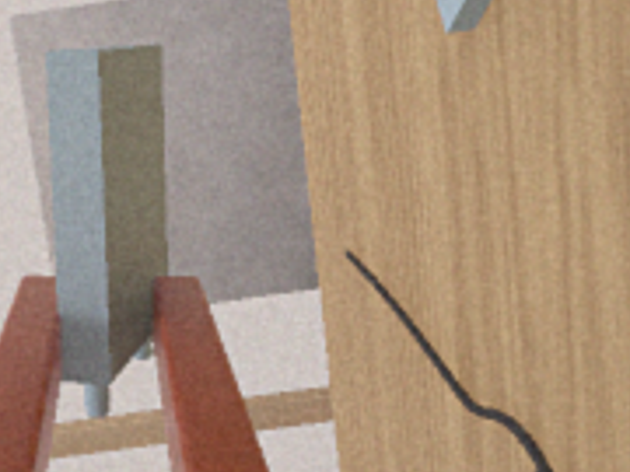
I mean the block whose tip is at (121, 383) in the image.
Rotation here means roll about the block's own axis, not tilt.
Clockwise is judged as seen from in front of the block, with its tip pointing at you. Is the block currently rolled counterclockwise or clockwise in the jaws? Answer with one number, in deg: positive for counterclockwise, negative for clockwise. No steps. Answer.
18

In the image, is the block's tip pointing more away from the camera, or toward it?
Away

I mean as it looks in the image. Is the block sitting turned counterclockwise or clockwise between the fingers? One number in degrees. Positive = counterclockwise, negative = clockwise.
-18

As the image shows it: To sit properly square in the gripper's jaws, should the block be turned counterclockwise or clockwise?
Counterclockwise
